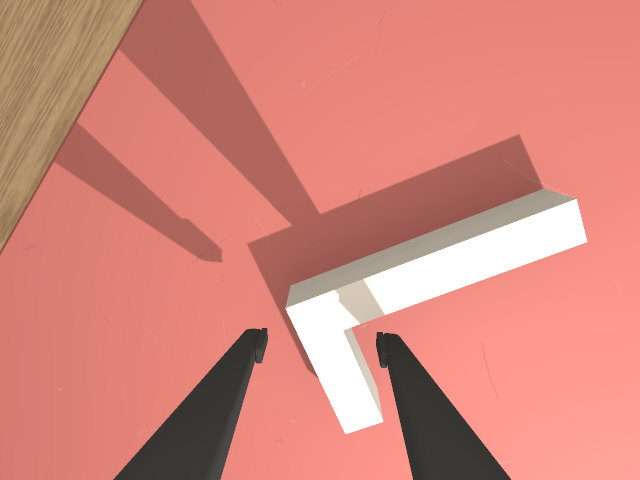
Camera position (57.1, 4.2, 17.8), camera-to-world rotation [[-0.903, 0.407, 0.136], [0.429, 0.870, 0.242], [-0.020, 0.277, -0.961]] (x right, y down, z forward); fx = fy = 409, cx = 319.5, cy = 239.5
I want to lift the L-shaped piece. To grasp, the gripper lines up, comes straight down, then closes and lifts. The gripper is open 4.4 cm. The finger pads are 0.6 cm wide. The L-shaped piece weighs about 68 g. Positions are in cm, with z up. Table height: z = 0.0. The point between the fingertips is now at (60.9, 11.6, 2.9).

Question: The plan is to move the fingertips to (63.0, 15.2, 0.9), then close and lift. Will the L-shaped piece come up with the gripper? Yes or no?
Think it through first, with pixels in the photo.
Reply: Open fingertips: (267, 391) and (359, 395)
Their height above the table: 0.9 cm
Way in: a finger hits the L-shaped piece at (366, 411).
Answer: No
